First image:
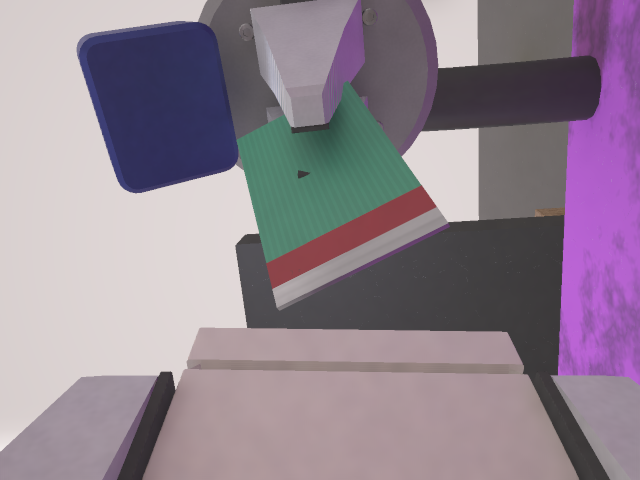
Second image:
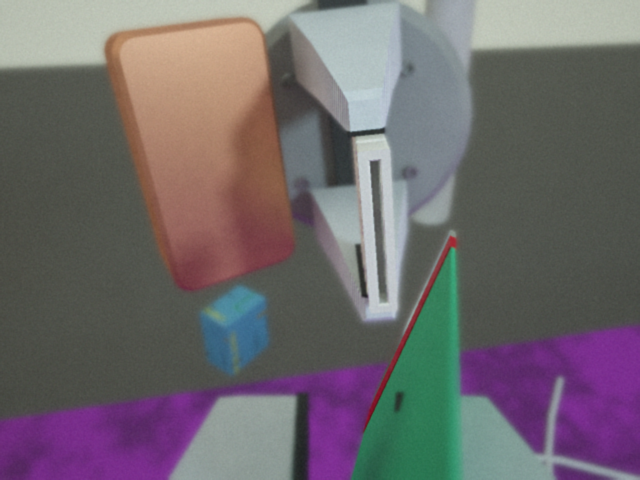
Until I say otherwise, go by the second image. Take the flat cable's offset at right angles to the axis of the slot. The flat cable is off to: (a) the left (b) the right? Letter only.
b
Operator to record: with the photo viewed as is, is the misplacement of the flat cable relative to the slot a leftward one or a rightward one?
Rightward
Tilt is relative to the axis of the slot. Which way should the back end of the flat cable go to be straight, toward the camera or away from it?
Away from the camera, by 17°.
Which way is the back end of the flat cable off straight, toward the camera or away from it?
Toward the camera, by 17°.
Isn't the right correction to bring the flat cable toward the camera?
Yes
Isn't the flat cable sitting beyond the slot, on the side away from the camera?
Yes
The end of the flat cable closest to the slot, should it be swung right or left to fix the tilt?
It should be swung left.
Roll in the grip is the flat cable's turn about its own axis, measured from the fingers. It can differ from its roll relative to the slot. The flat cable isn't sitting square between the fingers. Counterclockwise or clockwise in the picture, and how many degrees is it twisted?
Clockwise, 20°
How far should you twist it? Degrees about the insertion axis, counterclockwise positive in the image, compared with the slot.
+25
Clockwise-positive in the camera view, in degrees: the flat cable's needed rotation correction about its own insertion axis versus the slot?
-25°
